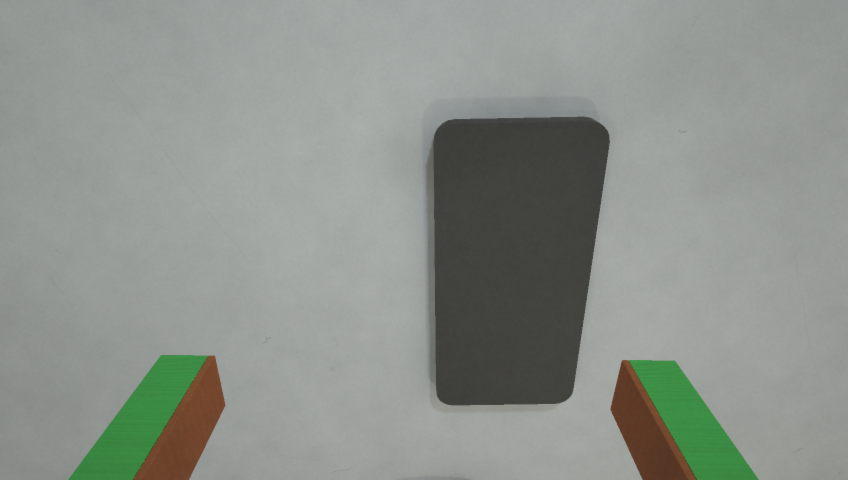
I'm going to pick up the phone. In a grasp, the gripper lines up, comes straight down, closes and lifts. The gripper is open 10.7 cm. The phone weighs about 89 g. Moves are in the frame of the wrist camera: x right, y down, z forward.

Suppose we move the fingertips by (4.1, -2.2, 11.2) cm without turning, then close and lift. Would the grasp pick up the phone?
Yes.

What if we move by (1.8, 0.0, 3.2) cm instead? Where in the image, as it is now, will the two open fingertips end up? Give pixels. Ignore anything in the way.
(314, 353) and (632, 356)

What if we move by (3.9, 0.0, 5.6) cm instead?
(382, 339) and (660, 342)

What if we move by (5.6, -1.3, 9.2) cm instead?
(427, 294) and (660, 297)

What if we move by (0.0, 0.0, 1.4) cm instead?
(240, 367) and (597, 371)

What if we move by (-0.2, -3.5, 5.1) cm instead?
(273, 247) and (558, 251)

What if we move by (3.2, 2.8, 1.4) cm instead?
(345, 461) and (702, 464)

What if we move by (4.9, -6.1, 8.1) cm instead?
(410, 186) and (655, 189)

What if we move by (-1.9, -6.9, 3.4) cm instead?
(207, 148) and (522, 153)
